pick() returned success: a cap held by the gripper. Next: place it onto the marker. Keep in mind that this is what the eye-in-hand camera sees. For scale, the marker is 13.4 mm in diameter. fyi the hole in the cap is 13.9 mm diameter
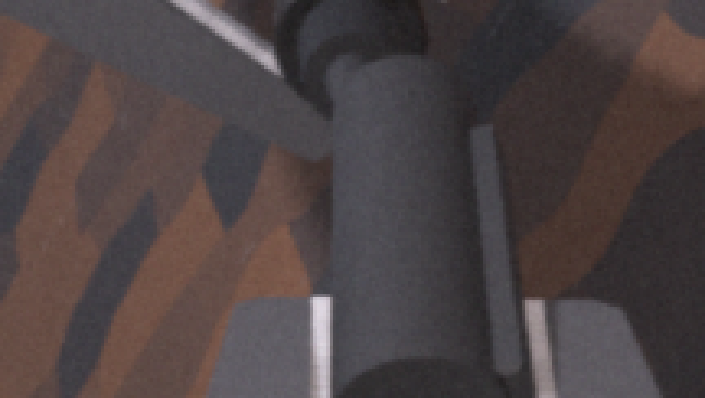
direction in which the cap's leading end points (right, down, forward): [0.00, -0.59, 0.81]
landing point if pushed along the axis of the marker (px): (402, 101)
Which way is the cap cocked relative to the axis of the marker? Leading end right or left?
right
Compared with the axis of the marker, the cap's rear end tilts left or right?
left
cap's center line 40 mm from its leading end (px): (417, 369)
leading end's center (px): (404, 112)
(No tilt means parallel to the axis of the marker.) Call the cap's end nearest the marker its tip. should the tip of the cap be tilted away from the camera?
yes
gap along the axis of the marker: 3.4 mm
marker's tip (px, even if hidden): (354, 106)
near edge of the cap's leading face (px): (398, 54)
